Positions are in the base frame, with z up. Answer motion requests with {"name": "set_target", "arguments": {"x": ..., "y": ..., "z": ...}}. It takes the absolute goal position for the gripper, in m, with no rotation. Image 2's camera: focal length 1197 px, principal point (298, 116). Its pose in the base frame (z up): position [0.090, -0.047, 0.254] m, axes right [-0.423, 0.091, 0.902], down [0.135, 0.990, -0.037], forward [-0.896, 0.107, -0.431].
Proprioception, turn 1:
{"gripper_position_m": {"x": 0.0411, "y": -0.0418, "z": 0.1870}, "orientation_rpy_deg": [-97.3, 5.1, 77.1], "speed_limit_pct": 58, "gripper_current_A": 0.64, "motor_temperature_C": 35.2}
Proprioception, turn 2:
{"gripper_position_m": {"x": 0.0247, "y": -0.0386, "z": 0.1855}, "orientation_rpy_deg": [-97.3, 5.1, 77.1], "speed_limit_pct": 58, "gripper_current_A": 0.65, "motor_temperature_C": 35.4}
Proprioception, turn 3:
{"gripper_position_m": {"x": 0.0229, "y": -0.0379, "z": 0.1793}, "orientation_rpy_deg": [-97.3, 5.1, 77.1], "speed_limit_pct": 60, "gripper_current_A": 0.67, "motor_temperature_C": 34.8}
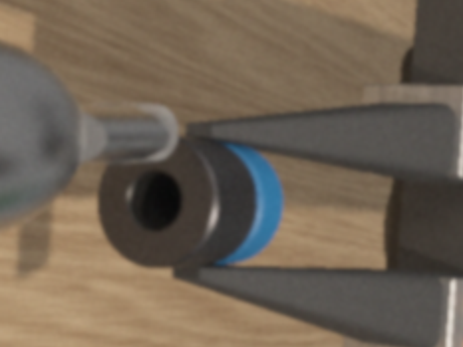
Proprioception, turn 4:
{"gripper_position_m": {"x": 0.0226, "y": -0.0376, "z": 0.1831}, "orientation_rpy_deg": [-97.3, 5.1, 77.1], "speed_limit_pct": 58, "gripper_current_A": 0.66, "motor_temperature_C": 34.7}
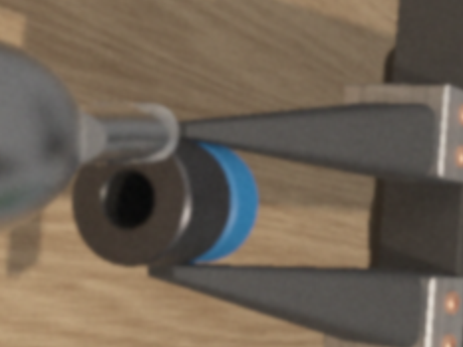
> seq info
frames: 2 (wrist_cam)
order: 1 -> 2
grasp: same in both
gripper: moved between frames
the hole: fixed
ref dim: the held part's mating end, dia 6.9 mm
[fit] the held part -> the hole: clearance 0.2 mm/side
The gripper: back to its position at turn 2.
{"name": "set_target", "arguments": {"x": 0.0247, "y": -0.0386, "z": 0.1855}}
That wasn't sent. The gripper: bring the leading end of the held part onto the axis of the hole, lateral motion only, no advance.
{"name": "set_target", "arguments": {"x": 0.0249, "y": -0.0299, "z": 0.1755}}
